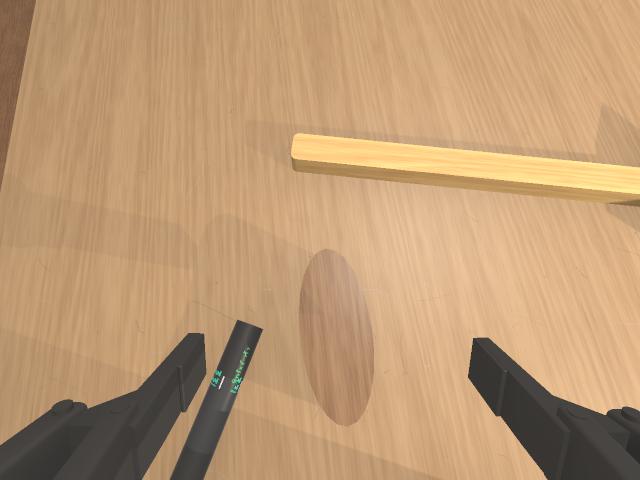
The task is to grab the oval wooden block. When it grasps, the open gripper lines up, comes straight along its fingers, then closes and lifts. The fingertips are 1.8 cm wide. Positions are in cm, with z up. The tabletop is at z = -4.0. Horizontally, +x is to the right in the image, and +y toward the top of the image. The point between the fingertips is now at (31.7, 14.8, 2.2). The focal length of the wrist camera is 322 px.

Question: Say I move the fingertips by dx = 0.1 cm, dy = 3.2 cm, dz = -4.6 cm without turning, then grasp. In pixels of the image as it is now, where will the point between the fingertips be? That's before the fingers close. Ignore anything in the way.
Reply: (333, 292)

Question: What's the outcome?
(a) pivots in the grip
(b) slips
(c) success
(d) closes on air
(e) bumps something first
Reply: c

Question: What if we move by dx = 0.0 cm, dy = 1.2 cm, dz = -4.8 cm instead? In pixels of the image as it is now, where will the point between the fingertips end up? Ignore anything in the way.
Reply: (332, 330)

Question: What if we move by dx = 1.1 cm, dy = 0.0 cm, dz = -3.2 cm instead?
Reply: (356, 352)
